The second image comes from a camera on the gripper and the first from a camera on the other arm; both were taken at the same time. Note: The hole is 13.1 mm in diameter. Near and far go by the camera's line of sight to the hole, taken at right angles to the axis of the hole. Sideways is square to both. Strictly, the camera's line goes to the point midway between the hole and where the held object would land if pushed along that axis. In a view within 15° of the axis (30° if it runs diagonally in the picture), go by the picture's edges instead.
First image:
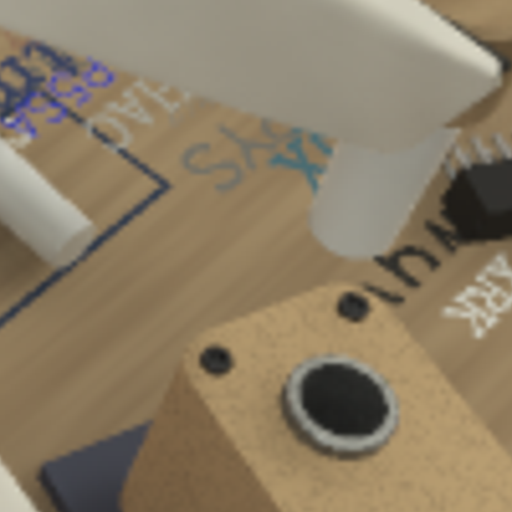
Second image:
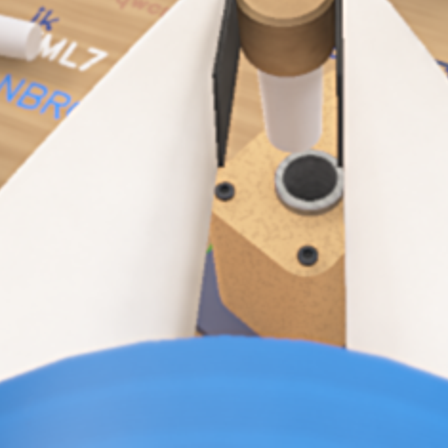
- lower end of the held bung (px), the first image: (351, 225)
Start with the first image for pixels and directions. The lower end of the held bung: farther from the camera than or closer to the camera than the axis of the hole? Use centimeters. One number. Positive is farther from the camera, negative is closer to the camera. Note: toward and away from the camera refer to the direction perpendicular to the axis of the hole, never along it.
0.06
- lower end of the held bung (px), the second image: (294, 129)
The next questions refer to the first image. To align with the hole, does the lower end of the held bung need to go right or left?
right
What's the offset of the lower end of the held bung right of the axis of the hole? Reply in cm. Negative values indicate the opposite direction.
-1.12
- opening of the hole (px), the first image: (343, 400)
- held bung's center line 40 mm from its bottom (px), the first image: (459, 7)
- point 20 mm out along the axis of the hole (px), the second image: (308, 126)
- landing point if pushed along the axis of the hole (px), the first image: (276, 359)
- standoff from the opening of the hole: 3.40 cm
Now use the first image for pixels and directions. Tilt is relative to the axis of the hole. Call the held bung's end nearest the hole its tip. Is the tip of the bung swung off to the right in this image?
Yes.
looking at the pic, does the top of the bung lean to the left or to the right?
left
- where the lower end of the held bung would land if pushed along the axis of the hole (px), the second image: (297, 218)
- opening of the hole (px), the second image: (310, 177)
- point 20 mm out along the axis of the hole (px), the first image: (390, 327)
